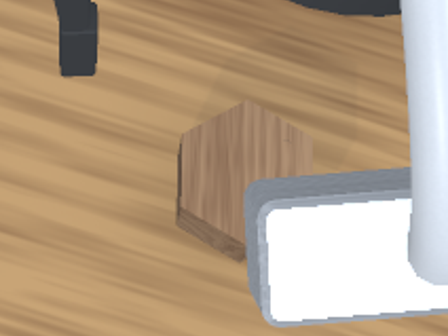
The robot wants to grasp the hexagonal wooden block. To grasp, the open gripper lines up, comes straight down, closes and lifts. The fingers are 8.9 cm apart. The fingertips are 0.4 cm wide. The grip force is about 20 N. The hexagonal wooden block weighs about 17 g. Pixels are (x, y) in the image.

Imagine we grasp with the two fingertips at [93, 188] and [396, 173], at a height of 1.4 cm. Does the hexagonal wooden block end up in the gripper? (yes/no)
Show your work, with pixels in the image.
Way in: clear.
The fingers overlap it by 0.9 cm from their tips.
Width at the pads: 3.7 cm
Once gripped, the pads press on it about 5° from head-on.
Weight: about 17 g
Center of mass: [243, 182], 0.0 cm horizontally from the middle of where it's gripped
The pads can hold that.
Answer: yes
